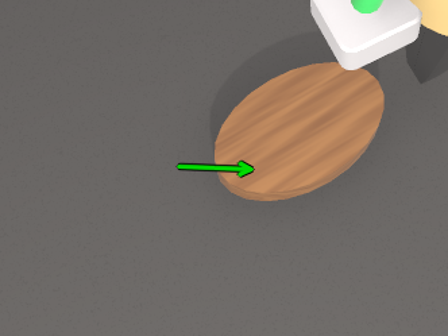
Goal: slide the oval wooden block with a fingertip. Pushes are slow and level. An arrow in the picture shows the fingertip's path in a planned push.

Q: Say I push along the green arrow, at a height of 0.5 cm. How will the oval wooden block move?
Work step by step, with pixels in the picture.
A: The push goes from (179, 166) to (251, 169).
In the picture, it goes mostly right.
The center of mass is at (299, 130).
The push's line passes below the center of mass.
Pushing right, below the center of mass, turns it counterclockwise.
Answer: It slides, and turns counterclockwise by about 15° (seen from above).
